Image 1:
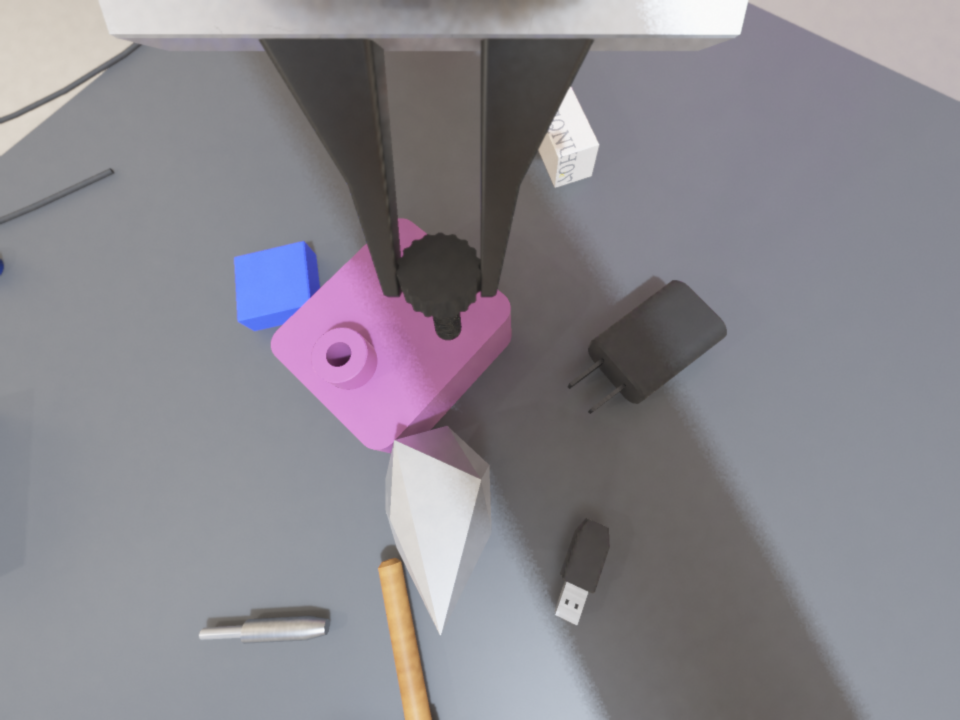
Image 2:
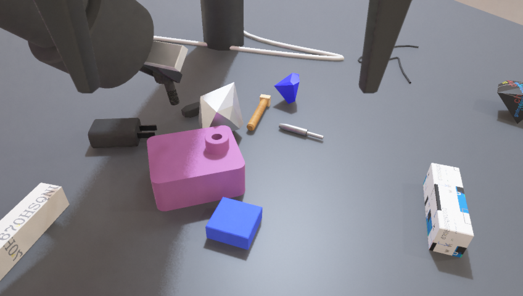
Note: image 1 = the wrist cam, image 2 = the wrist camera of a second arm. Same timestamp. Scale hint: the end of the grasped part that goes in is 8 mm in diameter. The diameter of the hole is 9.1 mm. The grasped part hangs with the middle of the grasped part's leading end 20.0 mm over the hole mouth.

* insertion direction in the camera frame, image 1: [0.08, 0.27, 0.96]
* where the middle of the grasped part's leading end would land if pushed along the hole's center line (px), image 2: (178, 122)
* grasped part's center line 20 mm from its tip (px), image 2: (168, 82)
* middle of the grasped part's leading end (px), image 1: (448, 329)
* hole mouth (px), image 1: (338, 354)
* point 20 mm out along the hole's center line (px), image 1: (312, 335)
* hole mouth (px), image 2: (216, 136)
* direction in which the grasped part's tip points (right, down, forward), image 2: [0.11, 0.75, 0.65]
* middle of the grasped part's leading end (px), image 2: (175, 103)
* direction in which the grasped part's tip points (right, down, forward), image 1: [0.00, 0.38, 0.93]

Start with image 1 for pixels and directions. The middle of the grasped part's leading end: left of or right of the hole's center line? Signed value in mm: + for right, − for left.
41.4
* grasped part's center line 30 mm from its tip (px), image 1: (439, 270)
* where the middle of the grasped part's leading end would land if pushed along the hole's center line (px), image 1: (457, 349)

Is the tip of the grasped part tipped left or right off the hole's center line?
left

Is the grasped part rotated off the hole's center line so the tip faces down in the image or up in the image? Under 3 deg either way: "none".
down

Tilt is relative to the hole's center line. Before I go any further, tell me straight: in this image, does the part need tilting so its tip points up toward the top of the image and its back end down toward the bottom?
Yes
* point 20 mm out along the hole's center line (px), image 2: (215, 116)

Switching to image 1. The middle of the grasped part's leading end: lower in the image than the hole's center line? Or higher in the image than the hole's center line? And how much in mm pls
higher, 0.8 mm

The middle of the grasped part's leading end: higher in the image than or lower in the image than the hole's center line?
higher

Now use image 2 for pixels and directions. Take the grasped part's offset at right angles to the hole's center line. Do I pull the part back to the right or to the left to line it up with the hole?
right
